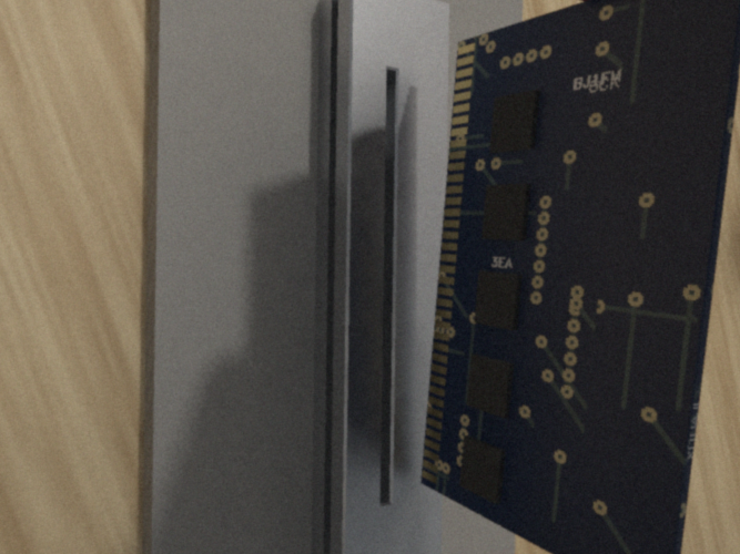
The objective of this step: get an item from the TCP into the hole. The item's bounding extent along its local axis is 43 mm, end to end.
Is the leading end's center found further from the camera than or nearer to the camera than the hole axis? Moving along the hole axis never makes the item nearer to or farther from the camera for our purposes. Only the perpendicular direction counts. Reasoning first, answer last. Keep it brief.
Leading end at (441, 269), hole at (389, 286)
Gap along the axis ≈ 5.9 mm
Pushed straight in, it lands at (417, 269)
Its miss has a component of 28.1 px further from the camera
Scale that way ≈ 4.14 px/mm
Offset = 28.1 / 4.14 = 6.8 mm
So: further
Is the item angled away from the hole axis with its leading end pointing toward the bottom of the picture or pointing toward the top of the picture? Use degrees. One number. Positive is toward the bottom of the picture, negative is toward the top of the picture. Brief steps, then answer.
Leading end at (441, 269)
30 mm back along its center line: (605, 286)
If it were straight, that would be at (607, 266)
The difference has a component of 20.2 px toward the bottom of the picture
At about 7.27 px/mm, that's 20.2 / 7.27 = 2.8 mm
Its tail end leans asin(2.8 / 30) = 5° that way, so its leading end points toward the top of the picture
So: -5
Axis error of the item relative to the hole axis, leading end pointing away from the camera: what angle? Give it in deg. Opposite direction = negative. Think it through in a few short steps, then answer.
Leading end at (441, 269)
30 mm back along its center line: (605, 286)
If it were straight, that would be at (607, 266)
The difference has a component of 1.4 px nearer to the camera
At about 4.63 px/mm, that's 1.4 / 4.63 = 0.3 mm
Its tail end leans asin(0.3 / 30) = 1° that way, so its leading end points further from the camera
So: 1
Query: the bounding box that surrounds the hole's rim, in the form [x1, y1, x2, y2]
[381, 74, 397, 497]
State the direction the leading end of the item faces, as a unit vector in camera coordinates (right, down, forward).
[-0.41, -0.10, 0.91]
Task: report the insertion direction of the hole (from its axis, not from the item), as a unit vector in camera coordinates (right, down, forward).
[-0.42, -0.01, 0.91]
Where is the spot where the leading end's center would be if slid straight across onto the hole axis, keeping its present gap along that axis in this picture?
(412, 286)
